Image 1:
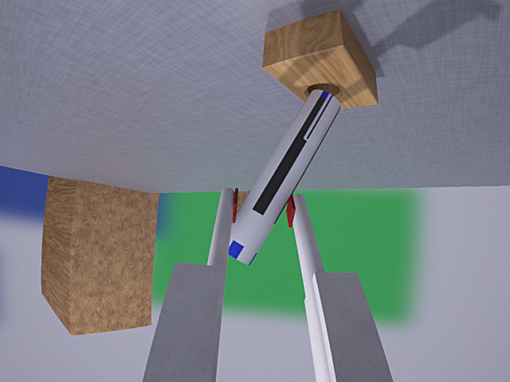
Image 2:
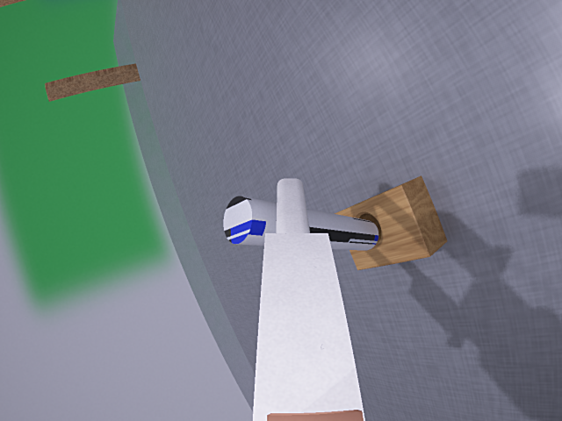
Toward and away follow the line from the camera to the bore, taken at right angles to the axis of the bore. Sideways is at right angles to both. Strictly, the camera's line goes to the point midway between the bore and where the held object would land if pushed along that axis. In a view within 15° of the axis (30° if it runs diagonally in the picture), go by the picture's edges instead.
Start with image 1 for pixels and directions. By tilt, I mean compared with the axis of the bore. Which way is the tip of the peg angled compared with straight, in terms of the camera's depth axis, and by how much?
Away from the camera, 8°
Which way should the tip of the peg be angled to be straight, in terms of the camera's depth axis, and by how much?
Toward the camera, 8°
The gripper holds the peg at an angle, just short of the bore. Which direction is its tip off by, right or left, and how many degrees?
Right, 25 degrees
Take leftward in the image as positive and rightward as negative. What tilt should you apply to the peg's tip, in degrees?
25°
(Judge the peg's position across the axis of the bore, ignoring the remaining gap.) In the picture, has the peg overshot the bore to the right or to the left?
It has overshot to the right.
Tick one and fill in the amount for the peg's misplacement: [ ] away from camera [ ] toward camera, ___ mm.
Toward camera, 4.7 mm
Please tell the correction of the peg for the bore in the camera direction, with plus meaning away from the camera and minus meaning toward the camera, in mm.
+4.7 mm
